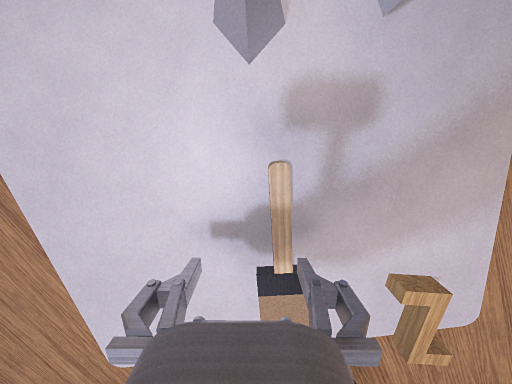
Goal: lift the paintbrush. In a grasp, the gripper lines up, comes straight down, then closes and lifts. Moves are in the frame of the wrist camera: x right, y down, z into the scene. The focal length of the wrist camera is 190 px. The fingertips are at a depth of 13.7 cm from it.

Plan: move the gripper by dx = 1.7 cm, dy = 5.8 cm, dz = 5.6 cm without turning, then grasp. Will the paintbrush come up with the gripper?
No

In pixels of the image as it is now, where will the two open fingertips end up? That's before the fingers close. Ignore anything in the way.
(234, 300) and (302, 301)
